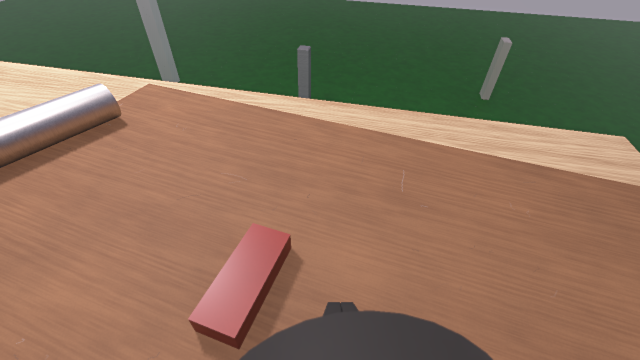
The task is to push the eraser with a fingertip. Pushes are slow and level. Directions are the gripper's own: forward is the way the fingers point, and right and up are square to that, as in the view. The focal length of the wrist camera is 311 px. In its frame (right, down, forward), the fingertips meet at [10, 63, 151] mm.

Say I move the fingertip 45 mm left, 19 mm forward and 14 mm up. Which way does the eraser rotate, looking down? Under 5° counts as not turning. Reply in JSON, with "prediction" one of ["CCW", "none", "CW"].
{"prediction": "CCW"}
